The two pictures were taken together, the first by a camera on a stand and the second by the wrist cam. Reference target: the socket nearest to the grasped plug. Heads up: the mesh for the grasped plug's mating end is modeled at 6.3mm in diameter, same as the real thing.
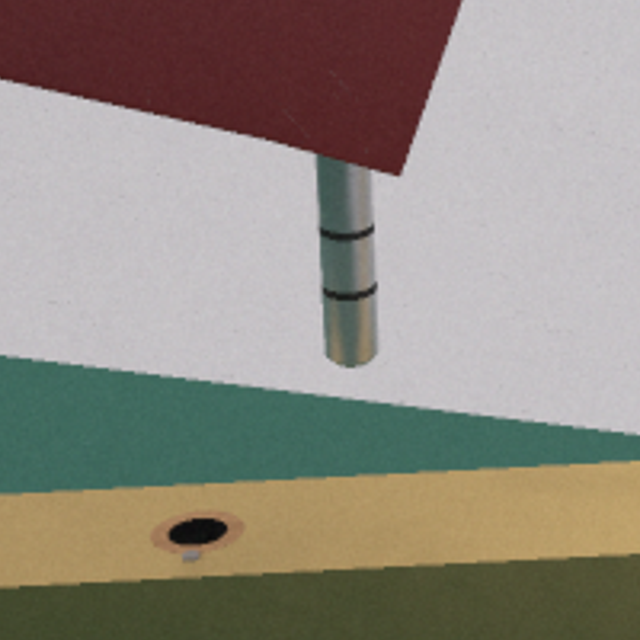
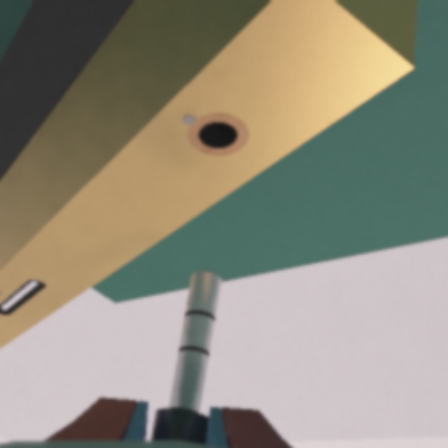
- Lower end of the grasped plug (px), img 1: [352, 358]
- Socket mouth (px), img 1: [197, 532]
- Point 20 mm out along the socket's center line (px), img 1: [180, 370]
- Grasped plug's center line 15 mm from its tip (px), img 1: [347, 241]
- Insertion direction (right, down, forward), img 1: [0.05, 0.95, 0.31]
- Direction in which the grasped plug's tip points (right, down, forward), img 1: [0.01, 0.93, 0.37]
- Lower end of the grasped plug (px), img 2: [207, 275]
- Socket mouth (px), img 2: [218, 135]
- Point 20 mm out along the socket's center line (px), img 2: [208, 244]
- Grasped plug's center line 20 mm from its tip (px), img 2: [191, 368]
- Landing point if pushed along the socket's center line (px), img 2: [212, 209]
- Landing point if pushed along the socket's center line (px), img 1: [362, 471]
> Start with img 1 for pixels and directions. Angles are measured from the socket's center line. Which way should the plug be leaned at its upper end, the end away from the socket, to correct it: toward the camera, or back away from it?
Back away from it
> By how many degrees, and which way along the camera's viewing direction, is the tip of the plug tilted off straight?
4° away from the camera
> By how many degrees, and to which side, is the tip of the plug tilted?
2° to the left
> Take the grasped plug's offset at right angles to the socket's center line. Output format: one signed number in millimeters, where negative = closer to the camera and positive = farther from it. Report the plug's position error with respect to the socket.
11
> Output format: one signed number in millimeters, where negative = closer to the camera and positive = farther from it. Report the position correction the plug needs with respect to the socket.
-11
